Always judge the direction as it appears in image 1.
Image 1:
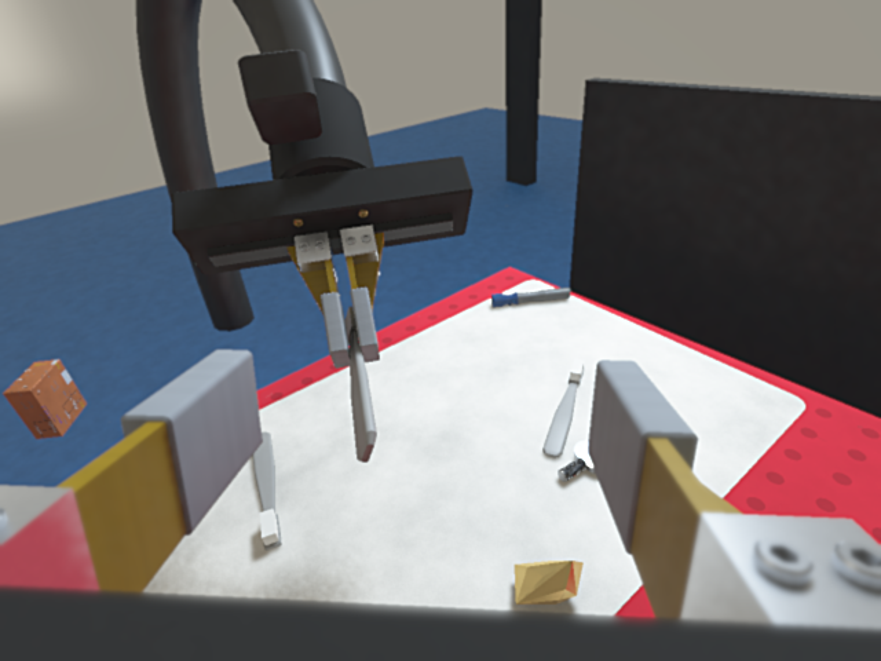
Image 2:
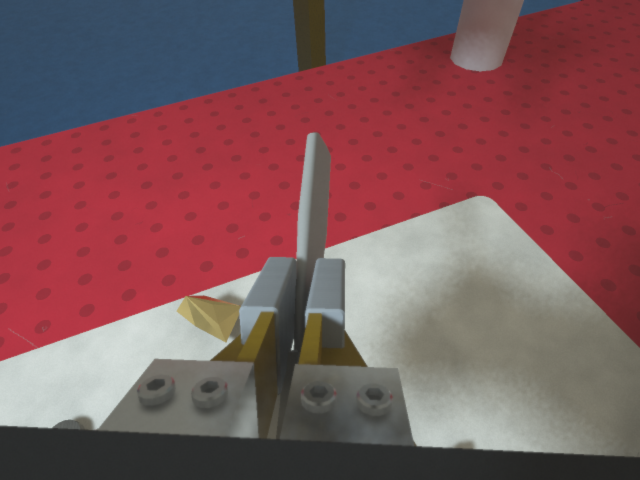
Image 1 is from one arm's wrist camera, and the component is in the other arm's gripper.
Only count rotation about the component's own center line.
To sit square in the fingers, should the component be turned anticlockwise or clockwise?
Anticlockwise
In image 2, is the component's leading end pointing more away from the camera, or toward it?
Away
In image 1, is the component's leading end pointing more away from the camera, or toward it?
Toward
